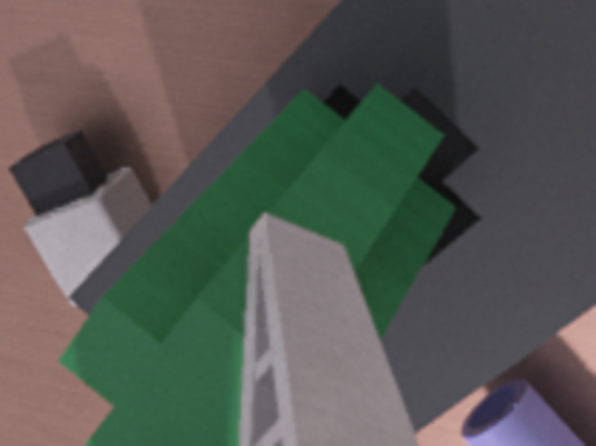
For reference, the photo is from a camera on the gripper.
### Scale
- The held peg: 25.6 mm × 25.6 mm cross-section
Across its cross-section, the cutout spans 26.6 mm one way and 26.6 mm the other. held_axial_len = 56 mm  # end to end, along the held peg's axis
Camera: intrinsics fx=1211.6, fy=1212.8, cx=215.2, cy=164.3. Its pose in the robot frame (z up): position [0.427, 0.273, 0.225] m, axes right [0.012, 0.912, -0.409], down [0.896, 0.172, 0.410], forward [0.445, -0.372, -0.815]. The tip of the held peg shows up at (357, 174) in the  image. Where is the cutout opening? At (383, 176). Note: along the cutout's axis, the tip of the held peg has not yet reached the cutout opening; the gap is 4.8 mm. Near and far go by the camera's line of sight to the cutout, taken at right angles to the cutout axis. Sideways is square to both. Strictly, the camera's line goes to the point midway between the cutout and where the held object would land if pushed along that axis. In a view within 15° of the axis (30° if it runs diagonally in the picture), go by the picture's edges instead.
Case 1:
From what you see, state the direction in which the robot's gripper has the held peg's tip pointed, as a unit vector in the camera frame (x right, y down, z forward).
[0.41, -0.41, 0.81]

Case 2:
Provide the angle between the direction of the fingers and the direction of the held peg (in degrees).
27

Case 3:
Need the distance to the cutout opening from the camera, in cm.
17.0 cm

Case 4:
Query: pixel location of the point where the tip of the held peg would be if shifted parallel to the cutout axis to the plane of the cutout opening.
(368, 160)

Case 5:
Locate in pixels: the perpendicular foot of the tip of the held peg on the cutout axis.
(373, 191)

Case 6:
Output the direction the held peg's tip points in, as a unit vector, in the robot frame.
[0.00, 0.00, -1.00]

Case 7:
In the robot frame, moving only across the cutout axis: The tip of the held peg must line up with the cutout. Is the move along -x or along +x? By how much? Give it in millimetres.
2 mm +x

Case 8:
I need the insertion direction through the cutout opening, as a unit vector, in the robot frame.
[0.00, 0.00, -1.00]

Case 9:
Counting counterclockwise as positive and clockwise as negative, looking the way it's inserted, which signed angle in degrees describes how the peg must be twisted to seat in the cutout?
-7°
